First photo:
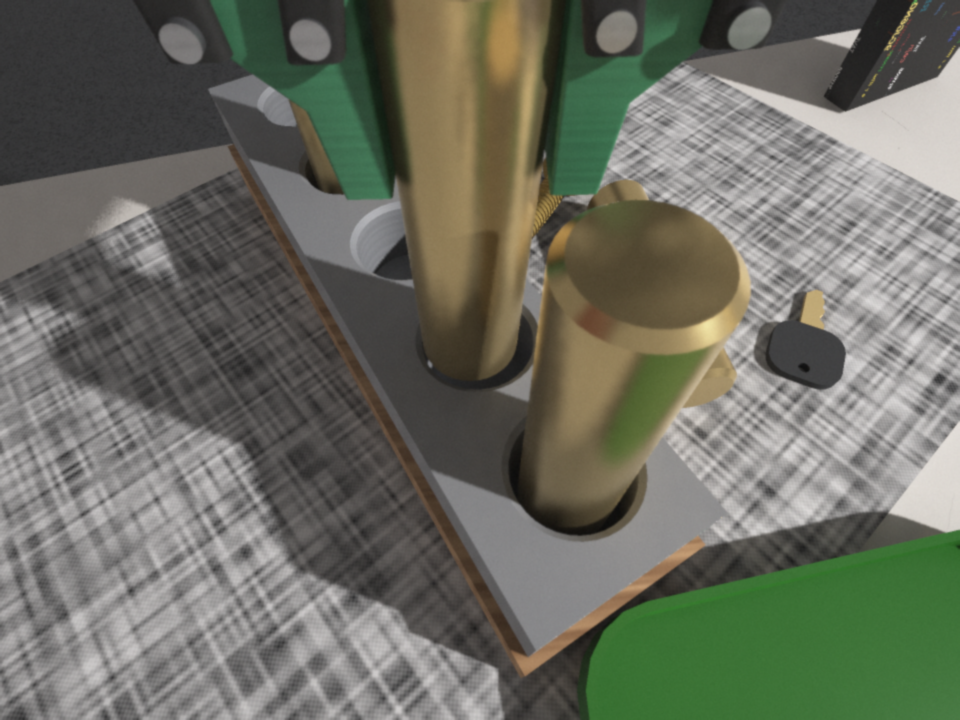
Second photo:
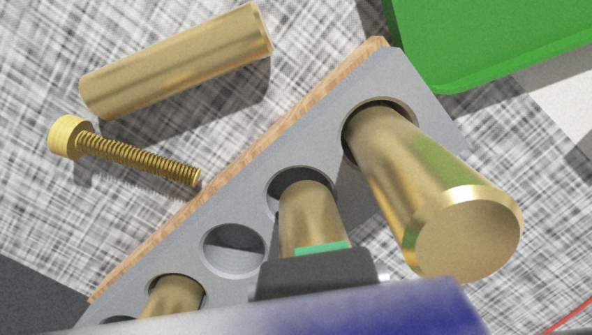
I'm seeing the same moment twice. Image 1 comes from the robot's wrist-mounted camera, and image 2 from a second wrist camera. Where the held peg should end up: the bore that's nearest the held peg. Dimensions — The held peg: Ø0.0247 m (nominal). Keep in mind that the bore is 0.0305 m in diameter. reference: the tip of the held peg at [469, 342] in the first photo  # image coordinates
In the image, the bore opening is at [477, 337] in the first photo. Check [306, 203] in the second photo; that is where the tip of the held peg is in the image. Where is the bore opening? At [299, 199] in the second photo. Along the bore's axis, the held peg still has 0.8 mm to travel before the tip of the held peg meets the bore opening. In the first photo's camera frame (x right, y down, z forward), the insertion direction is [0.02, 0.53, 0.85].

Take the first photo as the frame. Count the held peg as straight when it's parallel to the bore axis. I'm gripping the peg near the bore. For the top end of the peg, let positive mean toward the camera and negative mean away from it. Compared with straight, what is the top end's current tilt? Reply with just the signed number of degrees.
3

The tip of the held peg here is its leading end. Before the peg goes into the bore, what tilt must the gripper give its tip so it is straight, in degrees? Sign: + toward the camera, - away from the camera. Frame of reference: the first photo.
+3°

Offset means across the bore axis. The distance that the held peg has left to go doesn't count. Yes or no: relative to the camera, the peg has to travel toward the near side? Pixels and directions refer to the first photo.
No

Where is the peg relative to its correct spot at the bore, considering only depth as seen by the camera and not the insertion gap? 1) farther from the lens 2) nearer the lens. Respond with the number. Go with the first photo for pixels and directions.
2

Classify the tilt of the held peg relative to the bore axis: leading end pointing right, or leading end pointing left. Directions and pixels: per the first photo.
left

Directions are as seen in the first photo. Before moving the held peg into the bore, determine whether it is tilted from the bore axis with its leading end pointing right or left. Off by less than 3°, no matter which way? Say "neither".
neither

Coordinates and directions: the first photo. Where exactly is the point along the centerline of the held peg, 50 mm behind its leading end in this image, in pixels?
[468, 205]

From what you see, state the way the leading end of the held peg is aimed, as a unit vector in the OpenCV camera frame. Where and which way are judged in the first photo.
[-0.01, 0.48, 0.88]

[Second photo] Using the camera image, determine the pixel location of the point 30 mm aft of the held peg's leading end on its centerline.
[313, 242]

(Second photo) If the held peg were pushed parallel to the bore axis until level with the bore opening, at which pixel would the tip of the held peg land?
[305, 202]

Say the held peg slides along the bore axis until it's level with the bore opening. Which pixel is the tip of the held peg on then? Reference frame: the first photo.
[470, 344]
